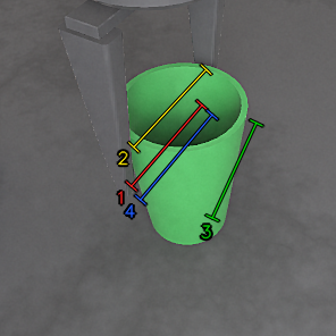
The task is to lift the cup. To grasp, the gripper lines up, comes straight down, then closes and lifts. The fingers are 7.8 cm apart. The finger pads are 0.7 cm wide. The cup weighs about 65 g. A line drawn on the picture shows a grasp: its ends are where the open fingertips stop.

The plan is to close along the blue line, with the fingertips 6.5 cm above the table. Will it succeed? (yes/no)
no
